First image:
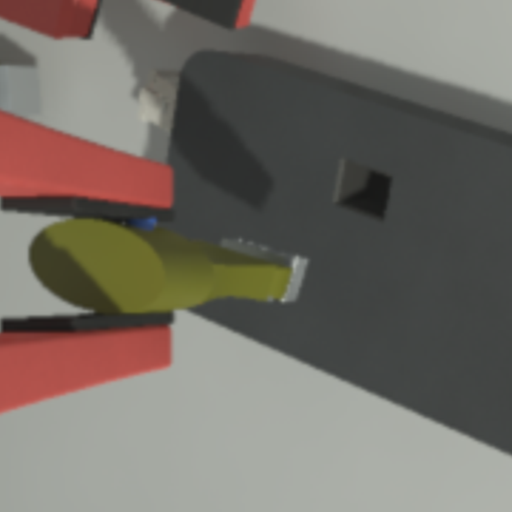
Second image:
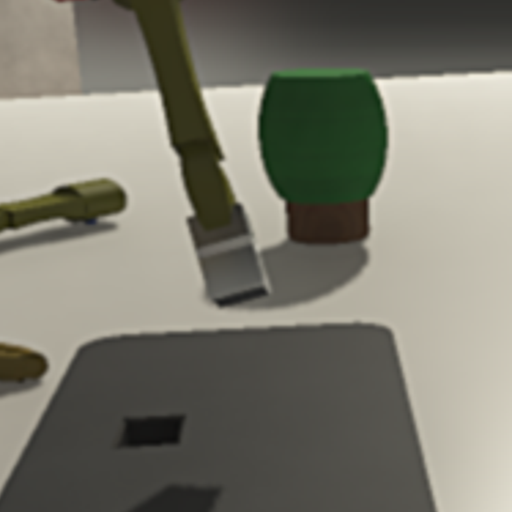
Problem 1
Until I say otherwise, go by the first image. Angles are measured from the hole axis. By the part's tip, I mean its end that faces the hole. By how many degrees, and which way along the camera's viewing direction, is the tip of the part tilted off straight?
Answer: 25.0° away from the camera
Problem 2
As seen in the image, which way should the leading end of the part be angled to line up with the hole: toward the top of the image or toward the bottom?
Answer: top
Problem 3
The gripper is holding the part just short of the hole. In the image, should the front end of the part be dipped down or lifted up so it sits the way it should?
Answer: up
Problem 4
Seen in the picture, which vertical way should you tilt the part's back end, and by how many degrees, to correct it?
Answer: Down, 4.4°
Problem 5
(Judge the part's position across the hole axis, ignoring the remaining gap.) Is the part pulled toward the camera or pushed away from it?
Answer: pushed
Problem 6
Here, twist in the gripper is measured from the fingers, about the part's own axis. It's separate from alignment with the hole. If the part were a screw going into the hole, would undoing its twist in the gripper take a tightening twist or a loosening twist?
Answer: It would take a loosening twist of 17.5 degrees.
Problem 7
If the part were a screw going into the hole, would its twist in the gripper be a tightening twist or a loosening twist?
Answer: It would be a tightening twist of 17.5 degrees.
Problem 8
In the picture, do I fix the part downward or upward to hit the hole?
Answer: Fix it upward in the picture.
